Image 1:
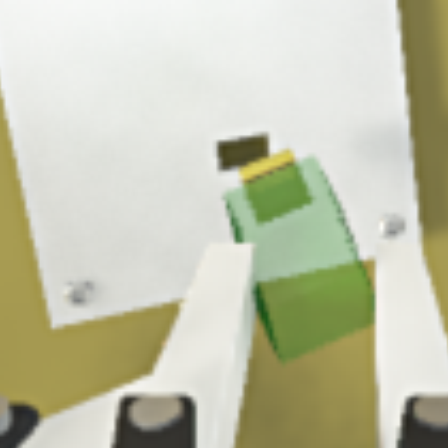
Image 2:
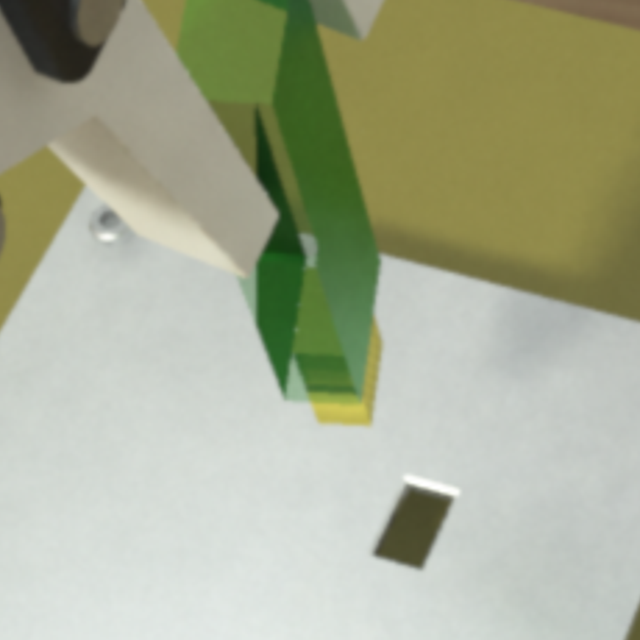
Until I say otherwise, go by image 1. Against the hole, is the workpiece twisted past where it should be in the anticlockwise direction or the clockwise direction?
anticlockwise

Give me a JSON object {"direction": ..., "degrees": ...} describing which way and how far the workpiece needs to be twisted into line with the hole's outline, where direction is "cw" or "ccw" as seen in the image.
{"direction": "cw", "degrees": 15}

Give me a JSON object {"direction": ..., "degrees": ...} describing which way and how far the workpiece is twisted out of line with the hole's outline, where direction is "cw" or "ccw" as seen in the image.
{"direction": "ccw", "degrees": 15}

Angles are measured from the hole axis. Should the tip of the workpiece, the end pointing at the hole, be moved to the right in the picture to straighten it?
No

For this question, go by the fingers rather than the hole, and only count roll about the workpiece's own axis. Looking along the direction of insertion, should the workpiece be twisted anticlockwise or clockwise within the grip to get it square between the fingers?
clockwise

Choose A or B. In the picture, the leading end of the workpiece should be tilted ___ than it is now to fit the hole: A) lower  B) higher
A

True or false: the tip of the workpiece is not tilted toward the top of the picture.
False

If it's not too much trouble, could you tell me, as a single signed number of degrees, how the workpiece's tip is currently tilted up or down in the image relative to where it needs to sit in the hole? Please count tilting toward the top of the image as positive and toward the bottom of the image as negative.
+3°

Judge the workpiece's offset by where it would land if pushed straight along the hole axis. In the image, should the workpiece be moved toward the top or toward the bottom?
Bottom
